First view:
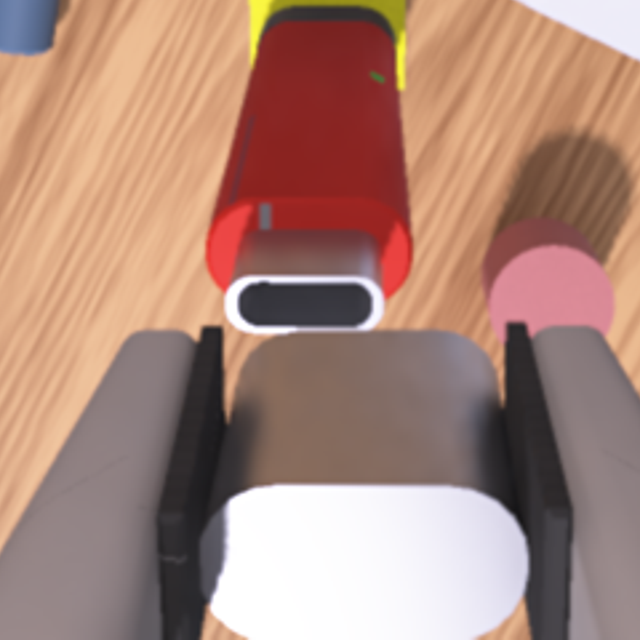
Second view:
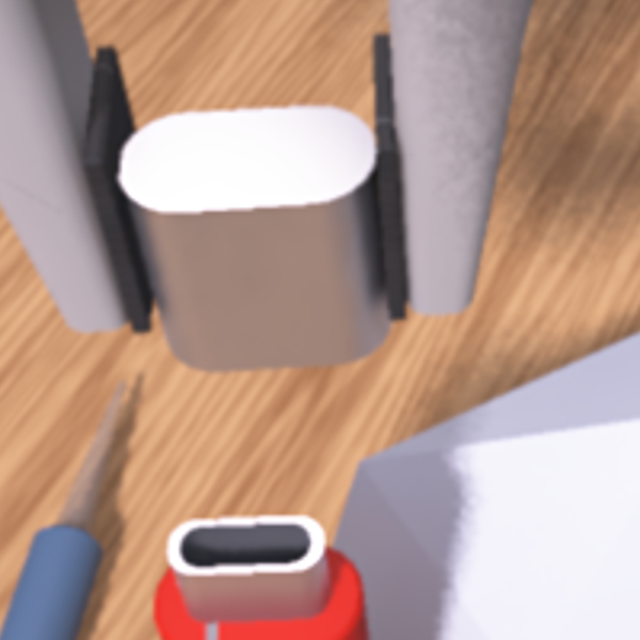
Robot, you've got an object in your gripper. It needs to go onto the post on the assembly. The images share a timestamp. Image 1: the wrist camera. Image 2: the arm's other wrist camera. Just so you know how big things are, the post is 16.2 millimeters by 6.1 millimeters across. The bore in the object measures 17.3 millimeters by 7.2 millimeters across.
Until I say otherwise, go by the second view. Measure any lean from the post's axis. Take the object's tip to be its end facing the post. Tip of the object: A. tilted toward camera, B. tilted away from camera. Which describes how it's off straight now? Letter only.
A

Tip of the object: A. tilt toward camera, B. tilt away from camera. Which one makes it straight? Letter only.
B

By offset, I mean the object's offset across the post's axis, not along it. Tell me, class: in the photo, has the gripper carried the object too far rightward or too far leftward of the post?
It has carried it too far rightward.

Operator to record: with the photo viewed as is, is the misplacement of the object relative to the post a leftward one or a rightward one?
Rightward

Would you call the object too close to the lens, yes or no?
No
